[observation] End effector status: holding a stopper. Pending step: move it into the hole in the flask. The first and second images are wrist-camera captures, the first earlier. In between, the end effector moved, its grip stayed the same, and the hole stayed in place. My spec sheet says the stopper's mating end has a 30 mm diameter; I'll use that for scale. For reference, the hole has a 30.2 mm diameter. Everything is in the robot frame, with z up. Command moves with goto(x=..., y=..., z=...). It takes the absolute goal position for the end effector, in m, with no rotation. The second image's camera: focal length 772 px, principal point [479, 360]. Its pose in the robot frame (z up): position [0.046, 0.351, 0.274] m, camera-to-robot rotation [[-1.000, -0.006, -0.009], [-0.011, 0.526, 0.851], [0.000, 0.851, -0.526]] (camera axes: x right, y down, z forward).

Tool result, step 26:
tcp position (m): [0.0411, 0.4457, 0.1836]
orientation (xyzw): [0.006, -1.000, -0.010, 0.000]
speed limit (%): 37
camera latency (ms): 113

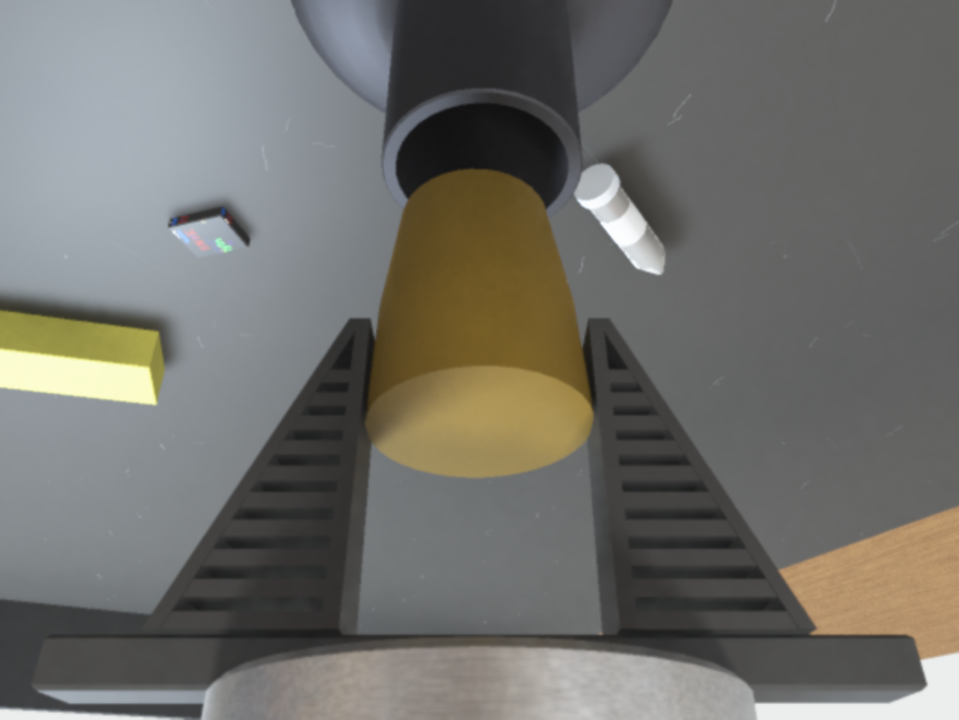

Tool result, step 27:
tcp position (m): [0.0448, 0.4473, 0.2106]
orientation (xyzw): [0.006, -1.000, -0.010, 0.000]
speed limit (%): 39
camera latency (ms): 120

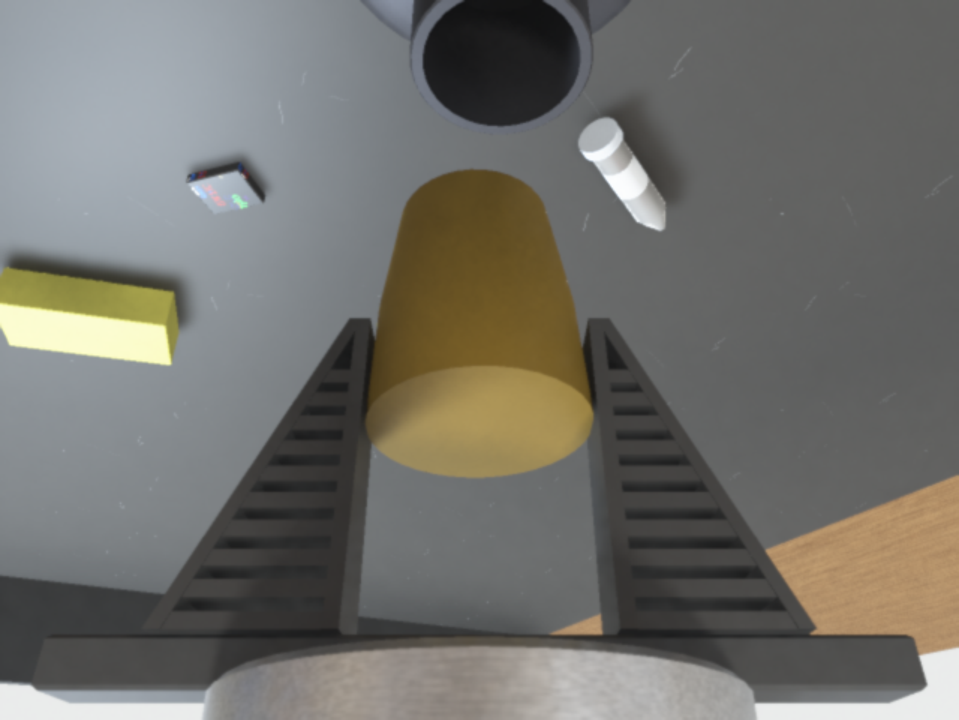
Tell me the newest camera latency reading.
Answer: 120 ms

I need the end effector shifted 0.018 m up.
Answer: goto(x=0.0448, y=0.4473, z=0.2286)
